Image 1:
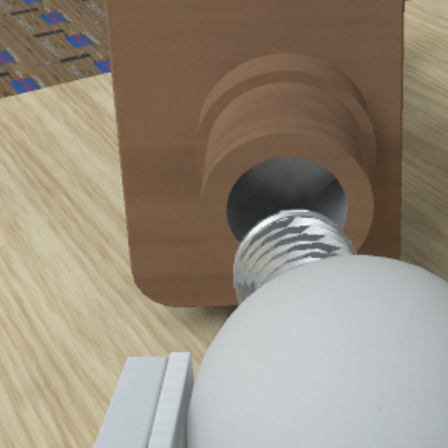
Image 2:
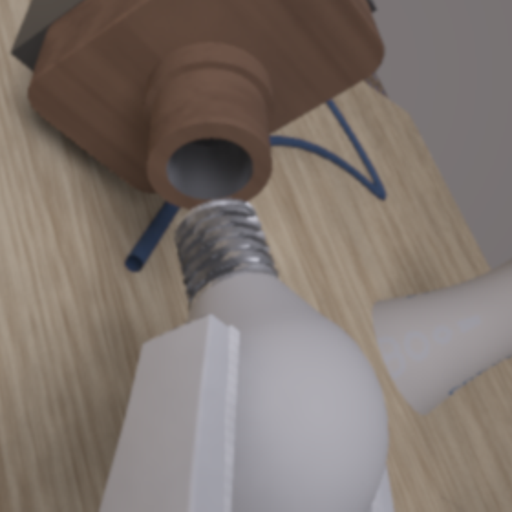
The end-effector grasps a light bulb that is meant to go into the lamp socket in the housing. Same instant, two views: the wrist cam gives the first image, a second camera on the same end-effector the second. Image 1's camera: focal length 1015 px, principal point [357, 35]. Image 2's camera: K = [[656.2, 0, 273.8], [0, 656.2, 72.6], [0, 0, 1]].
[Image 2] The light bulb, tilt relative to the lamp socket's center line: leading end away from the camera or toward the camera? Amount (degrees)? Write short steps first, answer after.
If it were straight, the light bulb would be seen about 50° from end-on
It's seen about 54° from end-on
Its rear end leans 54 - 50 = 4° away from the camera, so its leading end points toward the camera
Answer: toward, 4°

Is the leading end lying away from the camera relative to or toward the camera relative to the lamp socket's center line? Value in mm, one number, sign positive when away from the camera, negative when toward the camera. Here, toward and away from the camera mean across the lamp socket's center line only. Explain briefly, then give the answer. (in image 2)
Image 2: leading end at [215, 225], lamp socket at [210, 169]
Image 1: leading end at [292, 263], lamp socket at [287, 210]
Let g be the gap along the axis, d the offset away from image 2's camera, and s the offset to the right in image 2
s ≈ 0.9 mm
In image 2 it looks 10.6 mm out along the axis: 0.71 g + 0.71 d = 10.6
In image 1 it looks 0.6 mm across the axis (right is positive): 0.8 d + 0.6 s = 0.6
Solving: g = 14.9 mm, d = 0.1 mm
Answer: 0.1

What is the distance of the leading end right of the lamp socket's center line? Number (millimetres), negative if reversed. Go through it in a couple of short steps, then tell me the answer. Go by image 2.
Leading end at [215, 225], lamp socket at [210, 169]
Gap along the axis ≈ 15.0 mm
Pushed straight in, it lands at [214, 169]
Its miss has a component of 4.2 px right
Scale that way ≈ 4.77 px/mm
Offset = 4.2 / 4.77 = 0.9 mm
Answer: 0.9
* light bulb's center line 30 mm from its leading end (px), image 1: [341, 386]
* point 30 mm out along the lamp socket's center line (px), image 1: [289, 338]
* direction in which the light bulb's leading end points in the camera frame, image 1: [-0.24, -0.24, 0.94]
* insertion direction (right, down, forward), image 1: [-0.07, -0.37, 0.93]
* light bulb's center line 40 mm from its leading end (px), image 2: [275, 439]
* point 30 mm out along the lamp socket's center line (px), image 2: [212, 293]
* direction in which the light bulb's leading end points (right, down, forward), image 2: [-0.29, -0.63, 0.73]
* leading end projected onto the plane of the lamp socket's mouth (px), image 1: [290, 206]
